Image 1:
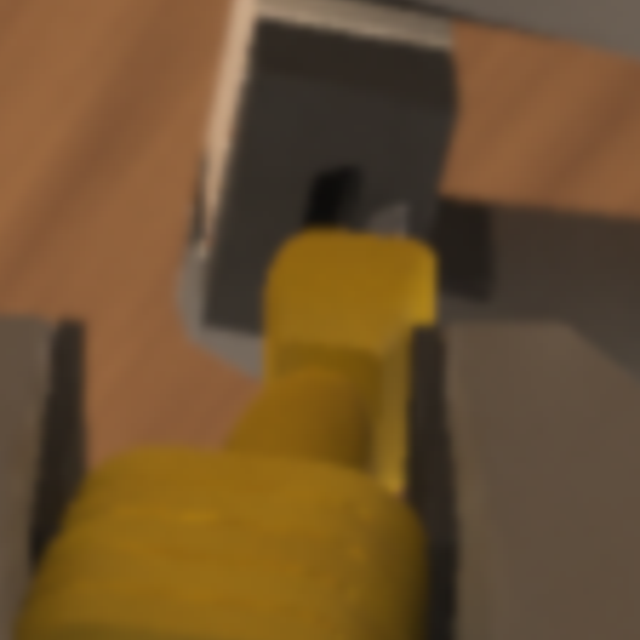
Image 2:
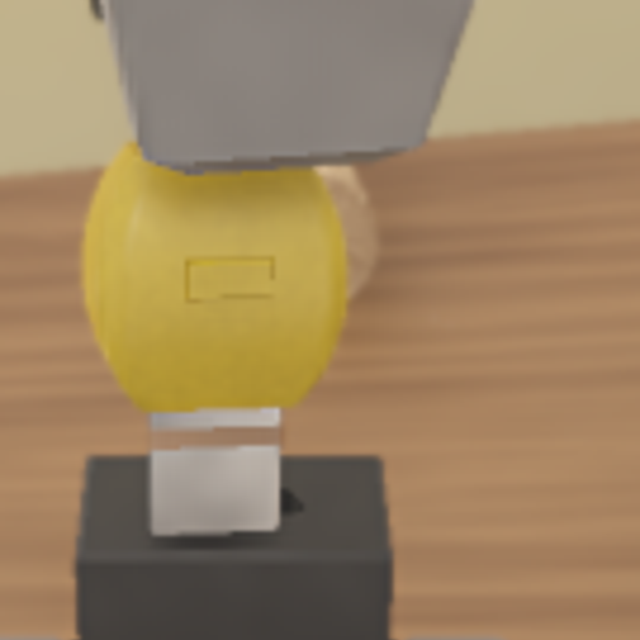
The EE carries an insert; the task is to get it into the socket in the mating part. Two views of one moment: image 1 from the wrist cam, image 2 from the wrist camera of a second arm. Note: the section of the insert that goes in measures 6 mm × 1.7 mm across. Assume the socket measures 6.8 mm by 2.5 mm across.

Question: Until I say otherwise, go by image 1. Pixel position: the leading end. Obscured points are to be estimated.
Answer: (388, 255)

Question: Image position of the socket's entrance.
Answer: (327, 223)

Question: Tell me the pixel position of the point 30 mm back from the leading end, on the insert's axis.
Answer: (270, 564)

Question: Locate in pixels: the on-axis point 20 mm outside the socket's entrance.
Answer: (334, 434)

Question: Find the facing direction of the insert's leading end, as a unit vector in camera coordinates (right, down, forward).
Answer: [0.23, -0.46, 0.86]

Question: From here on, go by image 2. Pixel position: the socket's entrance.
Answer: (233, 500)

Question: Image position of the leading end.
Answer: (212, 527)

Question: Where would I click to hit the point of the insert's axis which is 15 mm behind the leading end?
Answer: (214, 198)

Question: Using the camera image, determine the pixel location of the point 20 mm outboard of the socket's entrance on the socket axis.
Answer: (233, 86)

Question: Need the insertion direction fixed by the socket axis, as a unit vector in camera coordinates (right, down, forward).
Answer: [0.00, 0.84, 0.55]

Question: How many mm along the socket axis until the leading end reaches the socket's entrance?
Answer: 0 mm

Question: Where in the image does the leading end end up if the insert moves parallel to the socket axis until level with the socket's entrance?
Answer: (212, 534)

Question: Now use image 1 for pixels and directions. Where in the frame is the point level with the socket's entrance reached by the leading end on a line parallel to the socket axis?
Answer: (388, 251)

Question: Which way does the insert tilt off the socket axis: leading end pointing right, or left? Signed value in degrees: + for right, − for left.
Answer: 11

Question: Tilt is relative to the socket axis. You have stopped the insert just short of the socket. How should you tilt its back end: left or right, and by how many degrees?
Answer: Right, 11°

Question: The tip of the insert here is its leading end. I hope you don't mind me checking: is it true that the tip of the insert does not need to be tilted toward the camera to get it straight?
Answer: No

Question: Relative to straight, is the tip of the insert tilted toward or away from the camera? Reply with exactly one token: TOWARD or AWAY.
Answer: AWAY

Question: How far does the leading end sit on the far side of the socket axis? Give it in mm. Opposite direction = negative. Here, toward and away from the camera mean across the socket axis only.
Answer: 2

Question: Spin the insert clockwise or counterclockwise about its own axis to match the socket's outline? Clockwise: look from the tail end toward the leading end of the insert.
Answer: Clockwise

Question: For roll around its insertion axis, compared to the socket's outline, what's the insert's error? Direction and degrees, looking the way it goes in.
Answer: Counterclockwise 10°
